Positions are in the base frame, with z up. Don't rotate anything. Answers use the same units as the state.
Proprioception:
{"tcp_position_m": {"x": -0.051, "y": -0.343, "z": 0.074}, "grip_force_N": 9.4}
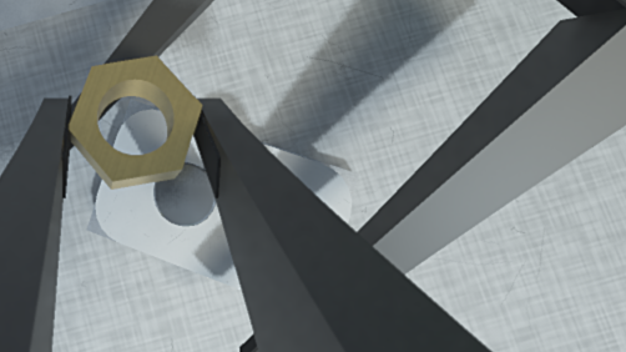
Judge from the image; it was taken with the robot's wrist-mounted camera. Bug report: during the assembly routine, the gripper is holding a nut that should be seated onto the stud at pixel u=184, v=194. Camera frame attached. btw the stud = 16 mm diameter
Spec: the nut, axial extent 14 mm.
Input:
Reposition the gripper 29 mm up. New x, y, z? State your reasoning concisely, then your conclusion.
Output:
Now at {"x": -0.051, "y": -0.343, "z": 0.074}
Move by {"x": 0.000, "y": 0.000, "z": 0.029}
x: -0.051 + 0.000 = -0.051
y: -0.343 + 0.000 = -0.343
z: 0.074 + 0.029 = 0.103
Final answer: {"x": -0.051, "y": -0.343, "z": 0.103}
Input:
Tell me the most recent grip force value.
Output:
9.4 N
